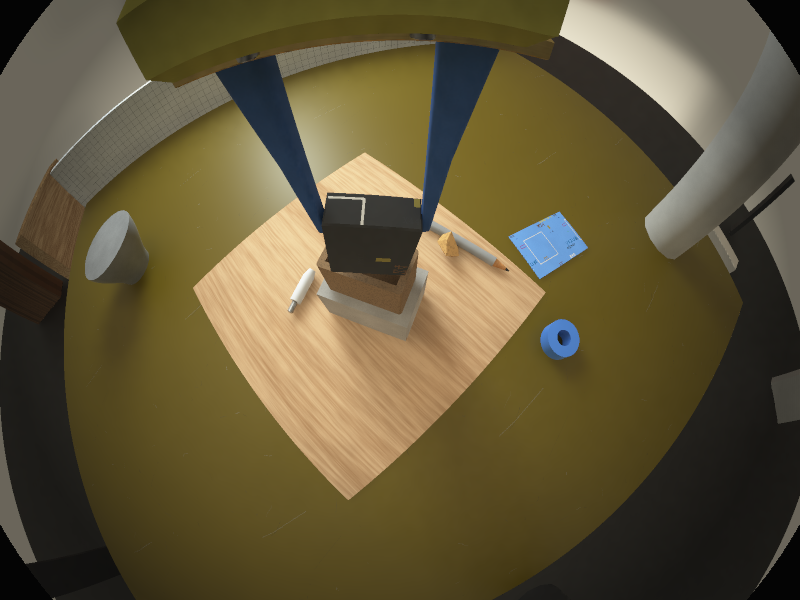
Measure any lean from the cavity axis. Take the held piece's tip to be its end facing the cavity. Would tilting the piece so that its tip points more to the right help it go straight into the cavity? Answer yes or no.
yes
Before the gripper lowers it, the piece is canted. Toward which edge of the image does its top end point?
Right
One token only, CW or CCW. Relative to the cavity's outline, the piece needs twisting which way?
CW
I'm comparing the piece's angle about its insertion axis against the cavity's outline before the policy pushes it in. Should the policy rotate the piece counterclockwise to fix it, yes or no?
No.
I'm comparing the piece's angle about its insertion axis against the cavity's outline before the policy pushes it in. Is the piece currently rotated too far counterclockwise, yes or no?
Yes.
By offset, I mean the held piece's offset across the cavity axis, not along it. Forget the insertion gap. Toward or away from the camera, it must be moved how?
Away from the camera
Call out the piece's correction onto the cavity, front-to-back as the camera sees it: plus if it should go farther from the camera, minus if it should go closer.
+5.7 mm
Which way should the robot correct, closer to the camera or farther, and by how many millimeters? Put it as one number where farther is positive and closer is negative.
+5.7 mm
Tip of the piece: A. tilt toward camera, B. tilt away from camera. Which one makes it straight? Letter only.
A
